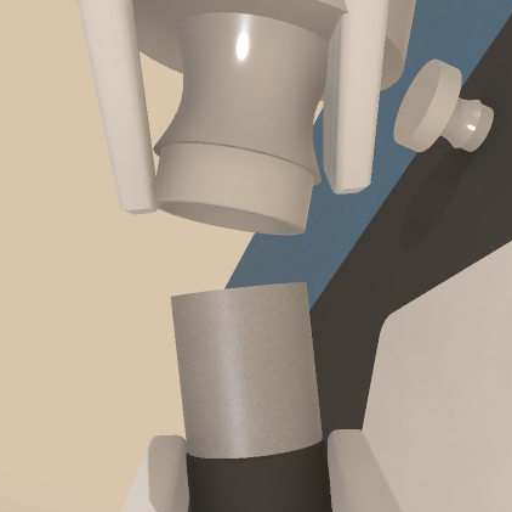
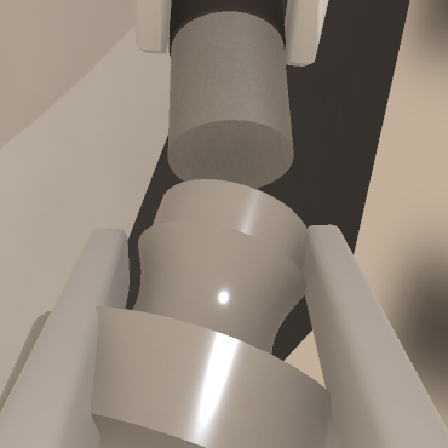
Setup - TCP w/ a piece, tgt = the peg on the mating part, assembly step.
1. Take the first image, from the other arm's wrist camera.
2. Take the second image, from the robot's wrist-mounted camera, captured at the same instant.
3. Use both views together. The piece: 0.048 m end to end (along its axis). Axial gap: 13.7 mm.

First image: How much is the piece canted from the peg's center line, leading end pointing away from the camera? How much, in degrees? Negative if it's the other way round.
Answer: -1
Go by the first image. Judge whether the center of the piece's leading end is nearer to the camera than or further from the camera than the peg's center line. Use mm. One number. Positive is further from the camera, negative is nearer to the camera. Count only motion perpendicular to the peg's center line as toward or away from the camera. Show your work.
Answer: The first image: leading end at (228, 218), peg at (238, 289)
The second image: leading end at (234, 222), peg at (230, 158)
Let g be the gap along the axis, d the offset away from the first image's camera, and s the offset to the right in the first image
s ≈ -0.5 mm
In the first image it looks 13.7 mm out along the axis: 1.0 g - 0.03 d = 13.7
In the second image it looks 12.6 mm out along the axis: 0.82 g + 0.57 d - 0.04 s = 12.6
Solving: g = 13.8 mm, d = 2.3 mm
Answer: 2.3
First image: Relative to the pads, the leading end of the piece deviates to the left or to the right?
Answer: Left
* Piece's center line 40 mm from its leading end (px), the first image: (265, 12)
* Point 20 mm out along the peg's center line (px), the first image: (227, 183)
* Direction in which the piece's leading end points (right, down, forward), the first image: [-0.18, 0.98, 0.01]
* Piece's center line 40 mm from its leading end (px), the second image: (172, 428)
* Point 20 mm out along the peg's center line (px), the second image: (233, 246)
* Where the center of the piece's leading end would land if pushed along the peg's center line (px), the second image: (232, 164)
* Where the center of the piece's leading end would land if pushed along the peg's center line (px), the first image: (235, 290)
